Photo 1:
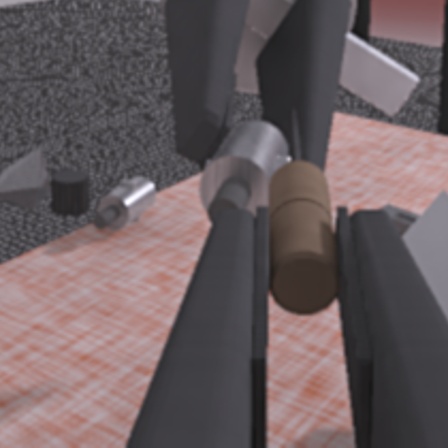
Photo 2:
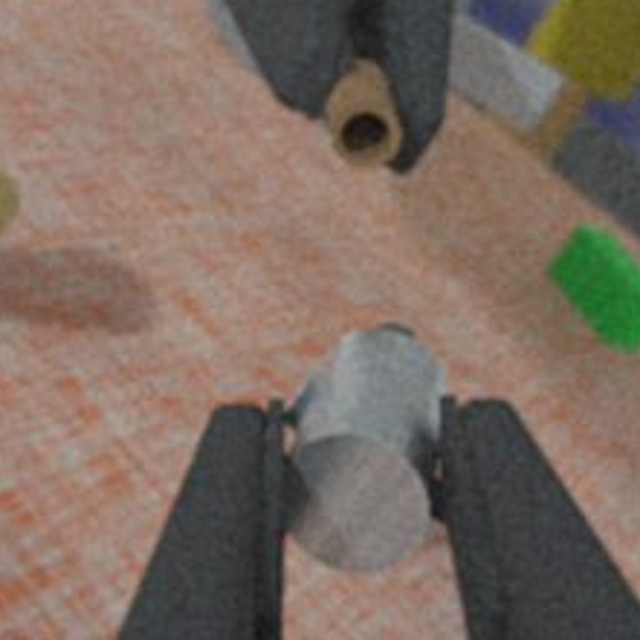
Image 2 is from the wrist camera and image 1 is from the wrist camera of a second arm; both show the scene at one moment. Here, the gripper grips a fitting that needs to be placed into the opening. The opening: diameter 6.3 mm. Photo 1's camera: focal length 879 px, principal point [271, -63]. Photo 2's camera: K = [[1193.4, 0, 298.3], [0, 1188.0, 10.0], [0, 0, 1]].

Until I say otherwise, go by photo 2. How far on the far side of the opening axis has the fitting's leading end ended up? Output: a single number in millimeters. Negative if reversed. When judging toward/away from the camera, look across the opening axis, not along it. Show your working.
Photo 2: tip at [393, 345], opening at [365, 135]
Photo 1: tip at [223, 214], opening at [298, 188]
Let g be the gap along the axis, d the offset away from photo 2's camera, and s the offset to the right in photo 2
s ≈ -0.8 mm
In photo 2 it looks 23.9 mm out along the axis: 0.29 g + 0.96 d + 0.01 s = 23.9
In photo 1 it looks -3.5 mm out along the axis: 0.47 g - 0.62 d + 0.63 s = -3.5
Solving: g = 18.9 mm, d = 19.2 mm
=> 19.2
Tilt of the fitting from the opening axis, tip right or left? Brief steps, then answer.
Tip at [393, 345]
30 mm back along its center line: [352, 499]
If it were straight, that would be at [417, 503]
The difference has a component of 63.3 px left
At about 11.29 px/mm, that's 63.3 / 11.29 = 5.6 mm
Its rear end leans asin(5.6 / 30) = 11° that way, so its tip points right
=> right
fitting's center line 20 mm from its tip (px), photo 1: [245, 171]
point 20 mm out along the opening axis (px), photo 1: [294, 130]
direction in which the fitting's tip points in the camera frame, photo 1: [-0.16, 0.10, -0.98]
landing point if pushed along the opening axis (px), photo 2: [382, 277]
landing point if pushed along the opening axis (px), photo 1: [217, 280]
